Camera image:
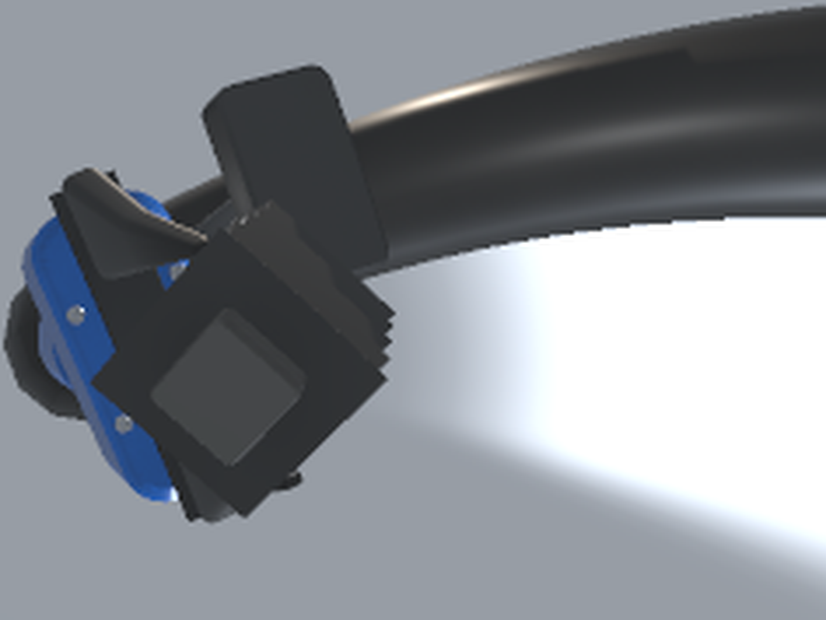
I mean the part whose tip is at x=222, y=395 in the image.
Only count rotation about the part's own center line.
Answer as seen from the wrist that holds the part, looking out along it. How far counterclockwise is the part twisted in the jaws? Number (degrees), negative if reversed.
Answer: -27.6
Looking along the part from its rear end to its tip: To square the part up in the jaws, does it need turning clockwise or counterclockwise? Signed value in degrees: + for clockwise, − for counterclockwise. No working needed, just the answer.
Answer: -27.6
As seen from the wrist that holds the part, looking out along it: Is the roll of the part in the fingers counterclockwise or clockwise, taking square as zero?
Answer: clockwise
